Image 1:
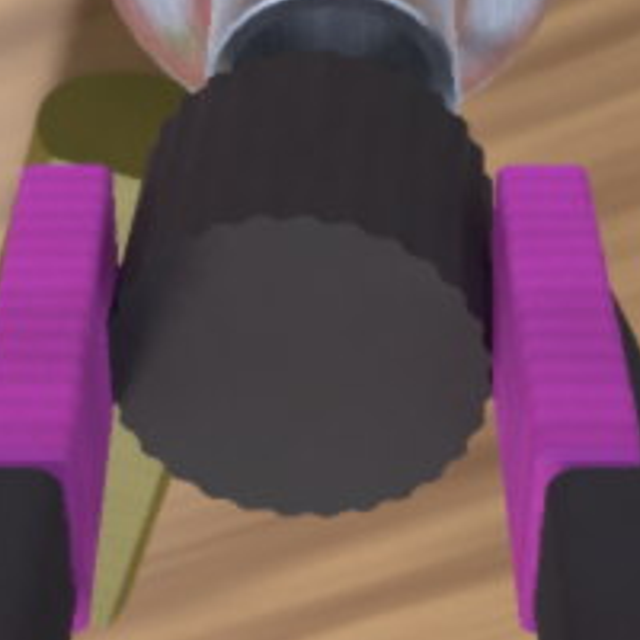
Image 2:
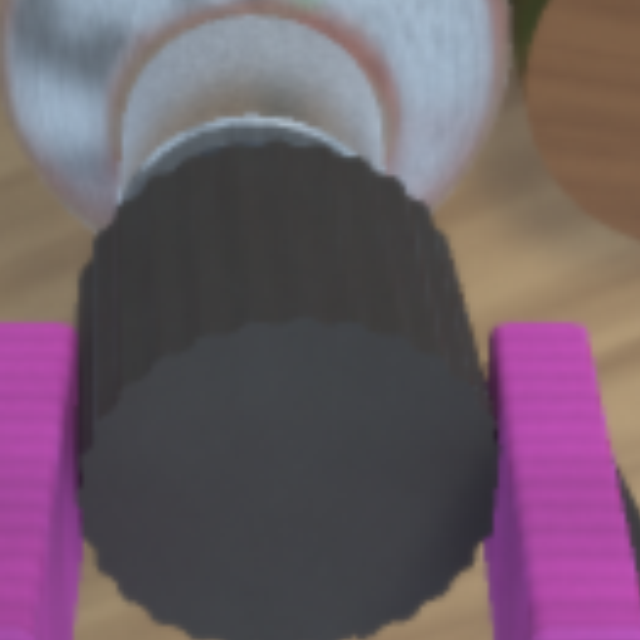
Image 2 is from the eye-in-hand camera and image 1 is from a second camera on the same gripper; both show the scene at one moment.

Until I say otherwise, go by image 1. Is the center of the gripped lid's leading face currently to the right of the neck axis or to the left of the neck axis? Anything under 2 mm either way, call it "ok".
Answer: ok

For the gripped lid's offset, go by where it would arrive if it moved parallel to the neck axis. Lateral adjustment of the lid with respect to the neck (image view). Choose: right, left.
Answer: Right

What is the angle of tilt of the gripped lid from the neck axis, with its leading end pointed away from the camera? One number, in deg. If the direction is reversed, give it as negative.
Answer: 0.2

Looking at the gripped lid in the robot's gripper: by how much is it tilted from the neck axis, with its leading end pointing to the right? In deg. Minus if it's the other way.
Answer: 3.5

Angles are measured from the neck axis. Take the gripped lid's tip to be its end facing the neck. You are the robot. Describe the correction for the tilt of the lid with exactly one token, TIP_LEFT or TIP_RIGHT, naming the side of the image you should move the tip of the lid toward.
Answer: TIP_LEFT

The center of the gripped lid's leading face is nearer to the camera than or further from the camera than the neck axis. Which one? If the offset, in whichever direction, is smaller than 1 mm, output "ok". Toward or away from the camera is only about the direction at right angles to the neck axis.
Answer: Further
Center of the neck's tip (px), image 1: (332,99)
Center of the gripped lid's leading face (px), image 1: (318,200)
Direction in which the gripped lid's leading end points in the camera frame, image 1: [0.08, -0.59, 0.80]
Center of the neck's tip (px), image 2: (253,241)
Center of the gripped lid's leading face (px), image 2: (268,307)
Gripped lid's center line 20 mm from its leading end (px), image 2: (291,487)
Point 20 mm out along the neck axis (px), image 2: (255,399)
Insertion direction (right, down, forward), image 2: [-0.02, -0.60, 0.80]
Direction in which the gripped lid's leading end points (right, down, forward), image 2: [-0.08, -0.60, 0.79]
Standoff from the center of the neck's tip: 12 mm
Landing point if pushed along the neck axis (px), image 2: (266,220)
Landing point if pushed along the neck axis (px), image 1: (319,118)
